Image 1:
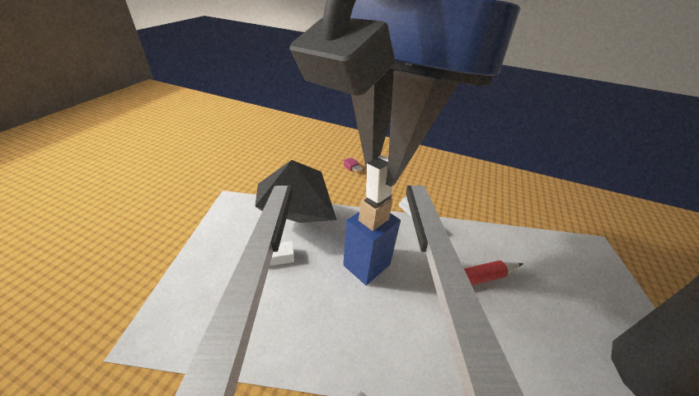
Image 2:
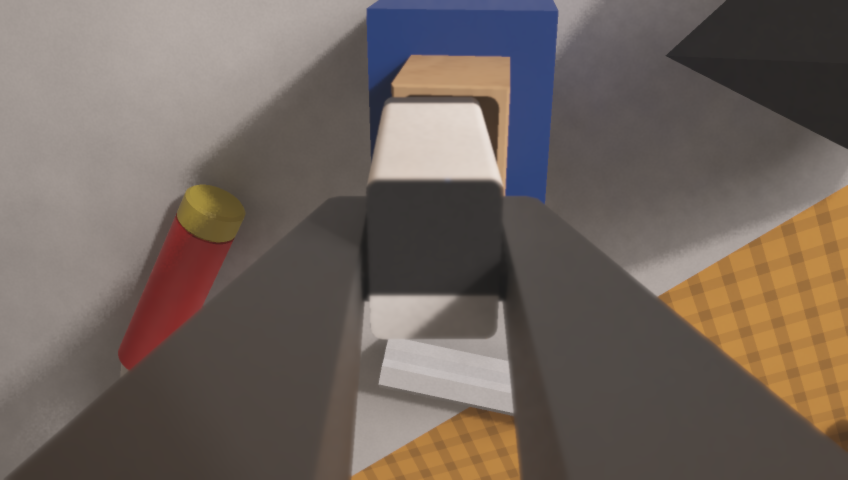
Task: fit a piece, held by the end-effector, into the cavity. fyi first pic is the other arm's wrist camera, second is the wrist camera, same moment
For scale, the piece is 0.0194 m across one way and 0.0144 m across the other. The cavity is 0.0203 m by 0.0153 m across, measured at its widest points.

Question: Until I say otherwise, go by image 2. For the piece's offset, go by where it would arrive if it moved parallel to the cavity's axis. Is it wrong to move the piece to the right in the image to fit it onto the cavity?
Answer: No
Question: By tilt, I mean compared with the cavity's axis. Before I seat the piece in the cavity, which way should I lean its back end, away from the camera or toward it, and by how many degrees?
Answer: Away from the camera, by 2 degrees.
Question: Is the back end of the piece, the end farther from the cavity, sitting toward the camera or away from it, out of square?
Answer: Toward the camera
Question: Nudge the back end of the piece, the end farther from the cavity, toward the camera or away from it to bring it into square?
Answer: Away from it
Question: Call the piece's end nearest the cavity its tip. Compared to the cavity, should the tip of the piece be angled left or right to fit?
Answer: Right.
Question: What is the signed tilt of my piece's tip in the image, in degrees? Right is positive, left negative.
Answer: -6°
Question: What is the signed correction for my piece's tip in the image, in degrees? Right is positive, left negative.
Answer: 6°
